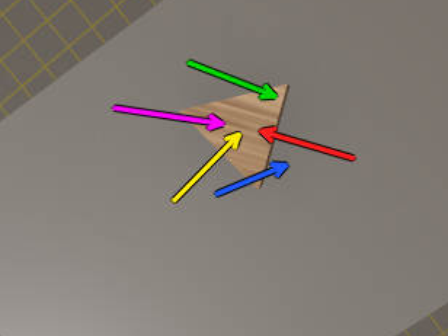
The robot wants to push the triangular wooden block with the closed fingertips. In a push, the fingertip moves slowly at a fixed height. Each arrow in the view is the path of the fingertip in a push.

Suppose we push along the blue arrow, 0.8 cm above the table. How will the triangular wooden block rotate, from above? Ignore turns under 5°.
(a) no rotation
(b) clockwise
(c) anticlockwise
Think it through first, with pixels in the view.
The push goes from (217, 193) to (285, 165).
In the view, it goes mostly right.
The center of mass is at (244, 128).
The push's line passes below the center of mass.
Pushing right, below the center of mass, turns it counterclockwise.
Answer: c
